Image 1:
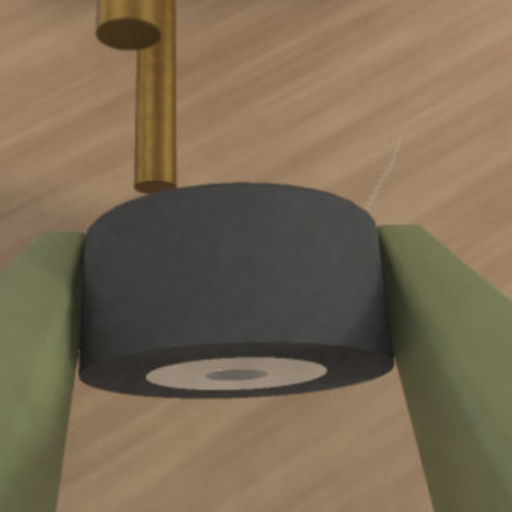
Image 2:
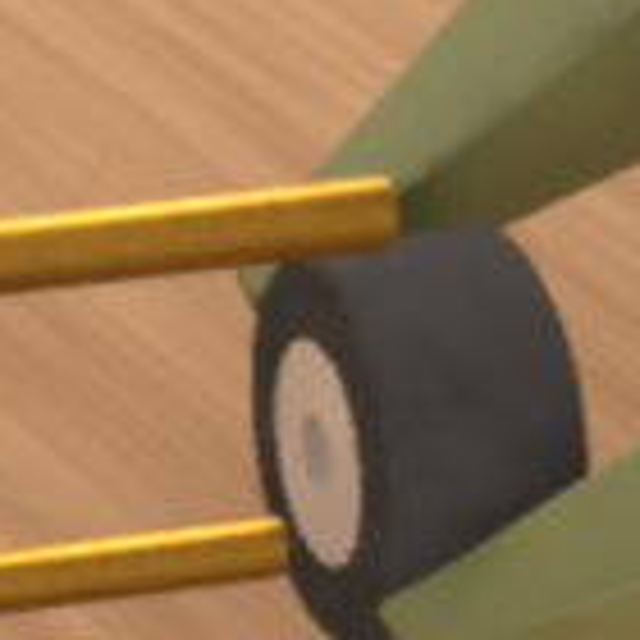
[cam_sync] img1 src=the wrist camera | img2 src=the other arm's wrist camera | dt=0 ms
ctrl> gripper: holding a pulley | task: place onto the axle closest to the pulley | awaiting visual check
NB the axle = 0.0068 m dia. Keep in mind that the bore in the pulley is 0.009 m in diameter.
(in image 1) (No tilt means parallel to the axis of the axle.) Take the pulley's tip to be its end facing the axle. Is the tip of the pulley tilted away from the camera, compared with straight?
Yes
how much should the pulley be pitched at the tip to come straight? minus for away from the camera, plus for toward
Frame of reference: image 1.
+3°
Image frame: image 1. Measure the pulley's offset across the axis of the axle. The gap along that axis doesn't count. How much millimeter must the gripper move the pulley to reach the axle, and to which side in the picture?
11.7 mm to the left
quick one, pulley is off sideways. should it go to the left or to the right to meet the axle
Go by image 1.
to the left
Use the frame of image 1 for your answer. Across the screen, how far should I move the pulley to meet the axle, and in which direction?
11.7 mm to the left
